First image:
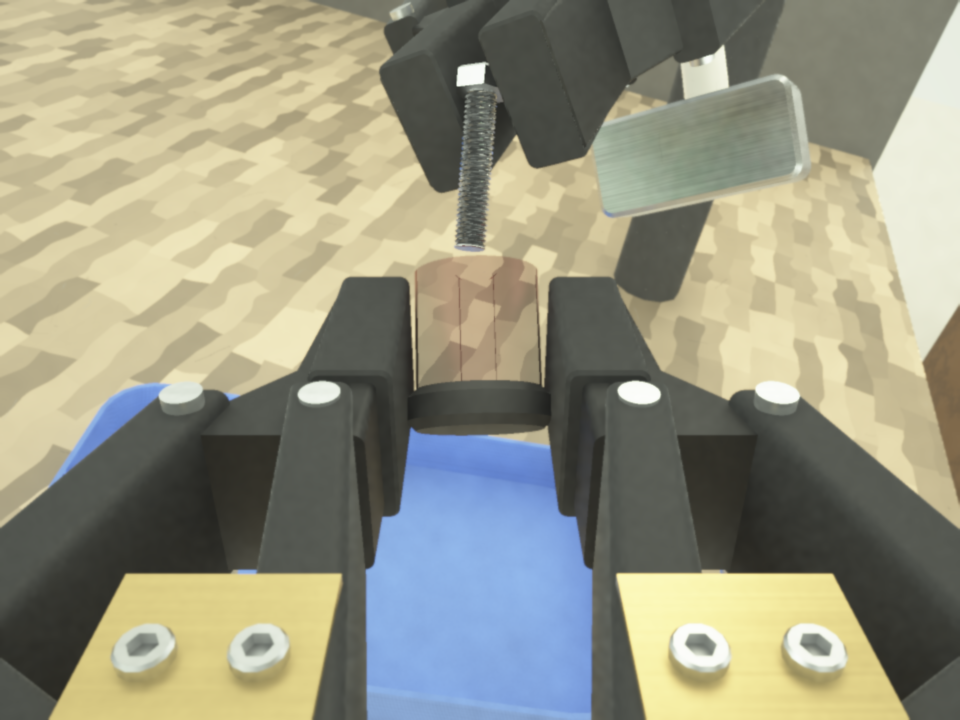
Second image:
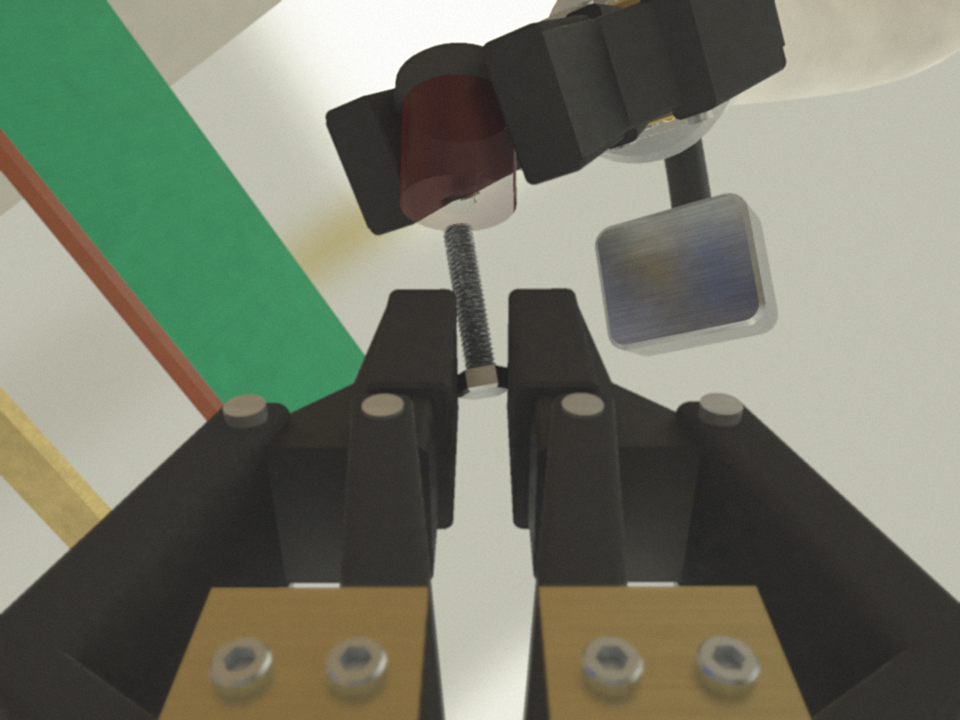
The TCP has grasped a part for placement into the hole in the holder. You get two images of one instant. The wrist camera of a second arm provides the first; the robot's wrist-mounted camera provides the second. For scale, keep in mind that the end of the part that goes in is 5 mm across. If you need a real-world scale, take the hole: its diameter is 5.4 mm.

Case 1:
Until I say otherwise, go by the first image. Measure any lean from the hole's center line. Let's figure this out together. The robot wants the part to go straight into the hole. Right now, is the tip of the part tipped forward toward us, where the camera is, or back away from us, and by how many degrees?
Back away from us, 8 degrees.
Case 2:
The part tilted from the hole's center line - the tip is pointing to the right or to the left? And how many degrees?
6 deg left
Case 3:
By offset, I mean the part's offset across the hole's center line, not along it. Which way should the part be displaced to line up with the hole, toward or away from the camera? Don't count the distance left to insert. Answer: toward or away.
away
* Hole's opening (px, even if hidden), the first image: (475, 273)
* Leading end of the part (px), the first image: (469, 249)
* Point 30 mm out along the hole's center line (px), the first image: (470, 92)
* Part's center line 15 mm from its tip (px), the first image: (477, 152)
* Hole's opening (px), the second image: (458, 205)
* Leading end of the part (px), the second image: (457, 229)
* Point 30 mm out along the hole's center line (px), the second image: (457, 383)
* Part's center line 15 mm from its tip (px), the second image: (472, 316)
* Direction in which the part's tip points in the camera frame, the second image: [-0.16, -0.96, 0.25]
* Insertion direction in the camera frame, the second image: [0.00, -0.95, 0.31]
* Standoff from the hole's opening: 4 mm
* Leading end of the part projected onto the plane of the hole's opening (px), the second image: (457, 209)
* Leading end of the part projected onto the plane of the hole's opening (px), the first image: (470, 272)
